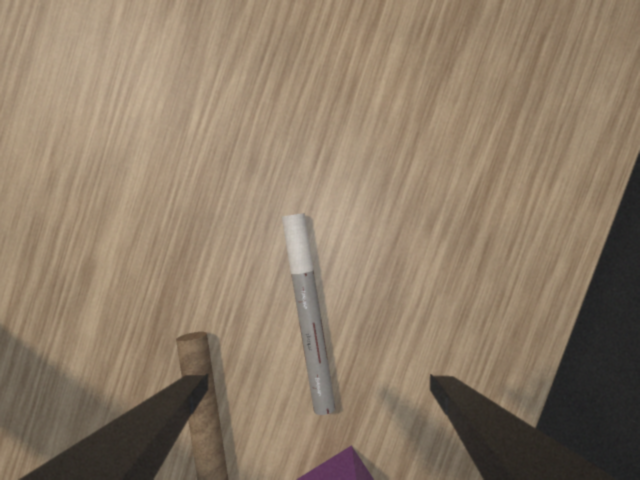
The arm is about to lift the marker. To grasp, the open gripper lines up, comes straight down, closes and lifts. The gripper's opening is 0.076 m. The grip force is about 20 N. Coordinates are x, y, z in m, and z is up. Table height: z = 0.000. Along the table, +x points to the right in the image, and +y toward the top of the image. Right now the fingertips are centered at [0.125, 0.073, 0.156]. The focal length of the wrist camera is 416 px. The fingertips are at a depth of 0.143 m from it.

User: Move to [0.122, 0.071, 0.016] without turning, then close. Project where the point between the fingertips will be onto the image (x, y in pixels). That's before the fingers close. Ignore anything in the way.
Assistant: [314, 301]

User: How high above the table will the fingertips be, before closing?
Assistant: 0.016 m

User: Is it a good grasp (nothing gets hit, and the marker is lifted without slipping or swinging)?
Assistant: No.
